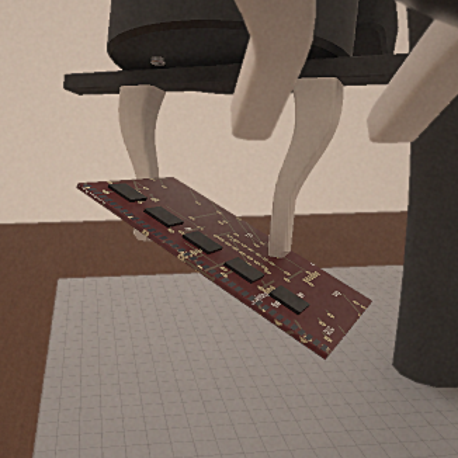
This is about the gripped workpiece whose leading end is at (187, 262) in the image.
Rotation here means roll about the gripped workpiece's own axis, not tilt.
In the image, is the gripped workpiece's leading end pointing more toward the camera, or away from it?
toward

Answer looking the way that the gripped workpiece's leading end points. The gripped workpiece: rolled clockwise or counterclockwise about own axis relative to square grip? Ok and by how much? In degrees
counterclockwise, 26°

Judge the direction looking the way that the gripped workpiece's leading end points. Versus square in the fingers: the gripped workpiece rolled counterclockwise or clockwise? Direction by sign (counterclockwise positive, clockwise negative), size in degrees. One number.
26

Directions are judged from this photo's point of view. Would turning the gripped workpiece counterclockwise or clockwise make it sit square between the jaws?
counterclockwise
